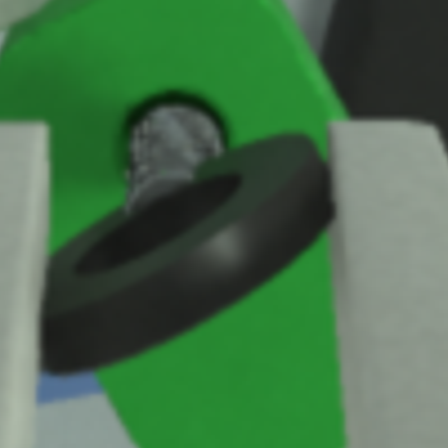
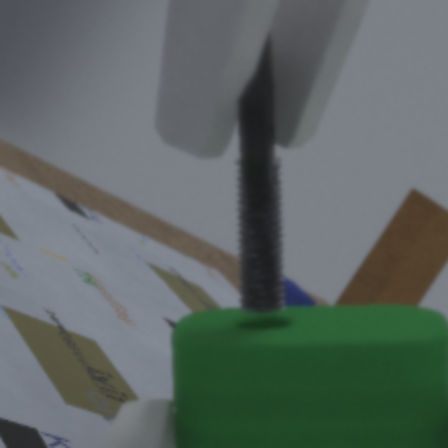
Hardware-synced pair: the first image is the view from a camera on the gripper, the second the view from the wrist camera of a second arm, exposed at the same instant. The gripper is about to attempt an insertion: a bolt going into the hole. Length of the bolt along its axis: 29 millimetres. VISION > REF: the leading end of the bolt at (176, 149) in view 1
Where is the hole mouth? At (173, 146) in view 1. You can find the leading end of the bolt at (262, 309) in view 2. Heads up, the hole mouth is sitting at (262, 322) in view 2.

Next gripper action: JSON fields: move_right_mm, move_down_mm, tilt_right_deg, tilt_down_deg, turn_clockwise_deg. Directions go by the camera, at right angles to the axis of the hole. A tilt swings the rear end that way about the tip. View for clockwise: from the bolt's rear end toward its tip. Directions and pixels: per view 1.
{"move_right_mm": -0.1, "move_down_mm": 0.1, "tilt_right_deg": 0, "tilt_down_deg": 0, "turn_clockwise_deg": 0}
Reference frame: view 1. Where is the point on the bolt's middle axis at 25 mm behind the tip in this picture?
(173, 276)
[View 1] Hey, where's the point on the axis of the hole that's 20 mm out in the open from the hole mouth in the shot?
(172, 241)
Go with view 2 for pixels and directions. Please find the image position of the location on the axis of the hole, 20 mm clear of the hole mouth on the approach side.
(258, 132)
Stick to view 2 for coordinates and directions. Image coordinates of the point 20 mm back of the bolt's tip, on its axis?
(257, 118)
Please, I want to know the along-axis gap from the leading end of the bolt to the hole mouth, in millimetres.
1.4 mm
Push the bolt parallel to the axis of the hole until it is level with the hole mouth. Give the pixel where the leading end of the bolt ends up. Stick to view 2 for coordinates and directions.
(262, 322)
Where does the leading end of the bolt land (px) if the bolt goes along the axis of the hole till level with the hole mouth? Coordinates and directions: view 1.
(176, 144)
